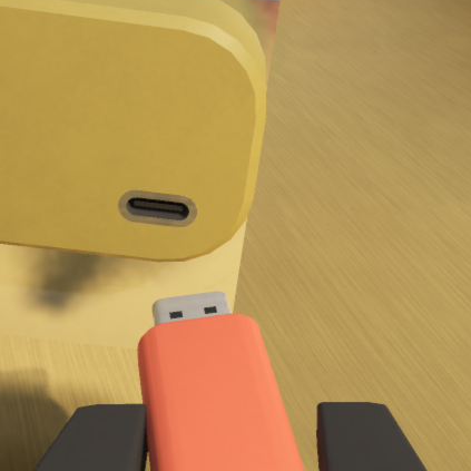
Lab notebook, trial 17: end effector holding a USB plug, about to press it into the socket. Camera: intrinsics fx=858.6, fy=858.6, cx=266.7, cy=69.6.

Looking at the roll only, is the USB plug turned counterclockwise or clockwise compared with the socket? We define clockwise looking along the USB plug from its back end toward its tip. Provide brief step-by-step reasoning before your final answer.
Across its tip, its midline runs from [152, 307] to [226, 297]
Matched to the socket, that would run from [152, 303] to [226, 301]
So it's rolled about 8° counterclockwise
=> Counterclockwise

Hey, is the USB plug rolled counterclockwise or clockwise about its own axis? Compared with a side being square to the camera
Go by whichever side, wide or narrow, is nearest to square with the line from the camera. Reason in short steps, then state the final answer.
Across its tip, its midline runs from [152, 307] to [226, 297]
Square to the camera, that would run from [152, 311] to [225, 293]
So it's rolled about 8° clockwise
=> Clockwise

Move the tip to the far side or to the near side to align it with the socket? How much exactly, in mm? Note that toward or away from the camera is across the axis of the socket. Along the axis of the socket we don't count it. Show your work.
Tip at [189, 302], socket at [157, 208]
Gap along the axis ≈ 23.9 mm
Pushed straight in, it lands at [202, 197]
Its miss has a component of 18.6 px to the near side
Scale that way ≈ 6.49 px/mm
Offset = 18.6 / 6.49 = 2.9 mm
=> 2.9 mm to the far side

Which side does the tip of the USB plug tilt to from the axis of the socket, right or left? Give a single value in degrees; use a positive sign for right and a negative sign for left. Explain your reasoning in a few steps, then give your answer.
Tip at [189, 302]
20 mm back along its center line: [219, 443]
If it were straight, that would be at [172, 439]
The difference has a component of 47.6 px right
At about 11.31 px/mm, that's 47.6 / 11.31 = 4.2 mm
Its back end leans asin(4.2 / 20) = 12° that way, so its tip points left
=> -12

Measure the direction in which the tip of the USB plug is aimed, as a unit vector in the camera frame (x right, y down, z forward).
[-0.22, -0.38, 0.90]
